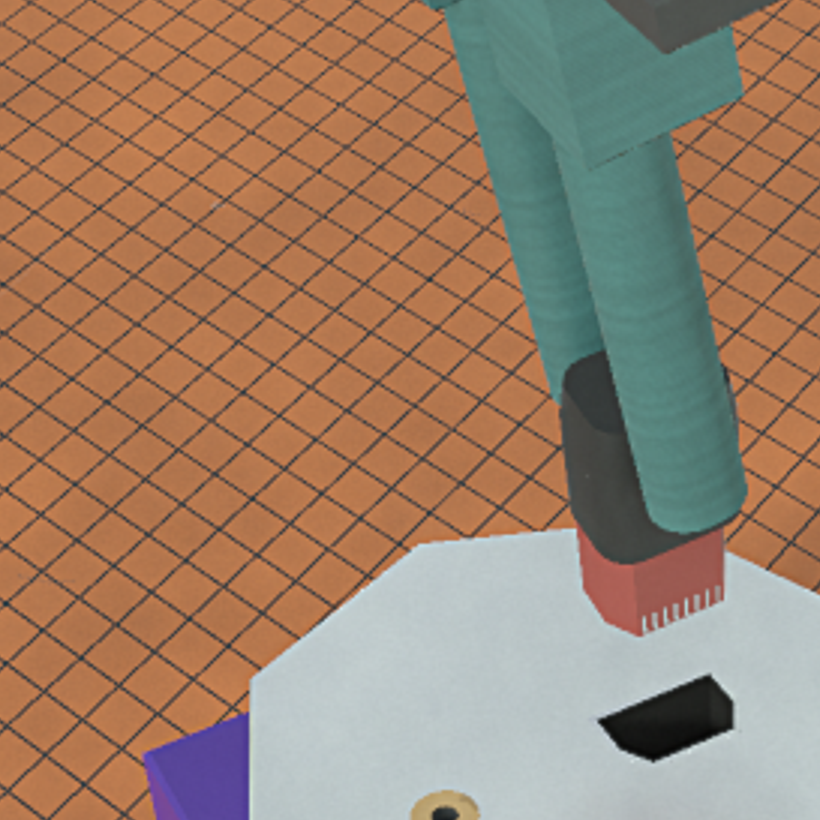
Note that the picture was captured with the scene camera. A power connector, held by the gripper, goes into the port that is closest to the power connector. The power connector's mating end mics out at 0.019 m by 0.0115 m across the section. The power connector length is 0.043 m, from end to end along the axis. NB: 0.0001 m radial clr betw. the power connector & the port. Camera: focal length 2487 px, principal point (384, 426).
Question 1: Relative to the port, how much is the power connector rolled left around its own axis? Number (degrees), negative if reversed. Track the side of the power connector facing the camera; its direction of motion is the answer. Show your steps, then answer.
Across its leading end, its midline runs from (601, 618) to (722, 566)
Matched to the port, that would run from (603, 620) to (720, 564)
So it's rolled about 2° left
Answer: +2

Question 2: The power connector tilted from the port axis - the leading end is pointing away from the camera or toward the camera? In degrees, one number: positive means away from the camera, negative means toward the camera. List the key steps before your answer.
Leading end at (662, 592)
10 mm back along its center line: (658, 545)
If it were straight, that would be at (660, 538)
The difference has a component of 6.6 px toward the camera
At about 4.75 px/mm, that's 6.6 / 4.75 = 1.4 mm
Its rear end leans asin(1.4 / 10) = 8° that way, so its leading end points away from the camera
Answer: +8

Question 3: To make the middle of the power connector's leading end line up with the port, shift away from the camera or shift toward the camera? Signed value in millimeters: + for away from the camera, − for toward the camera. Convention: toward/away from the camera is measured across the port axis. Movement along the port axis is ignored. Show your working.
Leading end at (662, 592), port at (673, 721)
Gap along the axis ≈ 24.6 mm
Pushed straight in, it lands at (666, 718)
Its miss has a component of 3.2 px away from the camera
Scale that way ≈ 4.86 px/mm
Offset = 3.2 / 4.86 = 0.7 mm
Answer: -0.7
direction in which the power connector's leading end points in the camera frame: [0.13, 0.69, 0.71]
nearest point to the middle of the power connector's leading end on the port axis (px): (669, 595)
